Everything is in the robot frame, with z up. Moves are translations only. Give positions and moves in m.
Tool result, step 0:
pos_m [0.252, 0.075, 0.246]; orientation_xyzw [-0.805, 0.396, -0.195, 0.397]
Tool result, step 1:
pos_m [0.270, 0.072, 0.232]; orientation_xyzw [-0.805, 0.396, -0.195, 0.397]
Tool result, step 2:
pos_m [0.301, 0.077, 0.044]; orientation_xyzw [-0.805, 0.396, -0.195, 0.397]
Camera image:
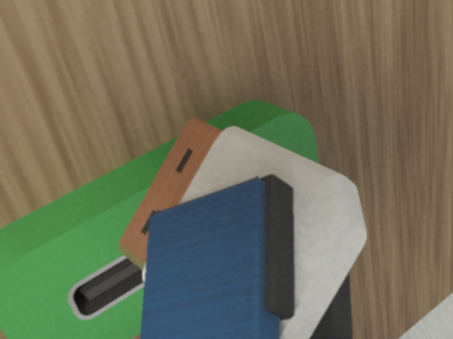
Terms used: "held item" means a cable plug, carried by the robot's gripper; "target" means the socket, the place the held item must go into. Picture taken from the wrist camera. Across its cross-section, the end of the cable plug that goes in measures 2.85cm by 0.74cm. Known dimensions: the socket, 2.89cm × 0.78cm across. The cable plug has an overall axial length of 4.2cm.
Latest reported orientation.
[-0.805, 0.396, -0.195, 0.397]

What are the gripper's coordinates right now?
[0.301, 0.077, 0.044]

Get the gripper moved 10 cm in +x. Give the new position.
[0.401, 0.077, 0.044]

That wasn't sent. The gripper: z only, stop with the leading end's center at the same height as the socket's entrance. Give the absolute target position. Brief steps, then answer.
Now at [0.301, 0.077, 0.044]
Move by [0.000, 0.000, -0.009]
x: 0.301 + 0.000 = 0.301
y: 0.077 + 0.000 = 0.077
z: 0.044 - 0.009 = 0.035
Answer: [0.301, 0.077, 0.035]

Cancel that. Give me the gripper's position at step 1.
[0.270, 0.072, 0.232]
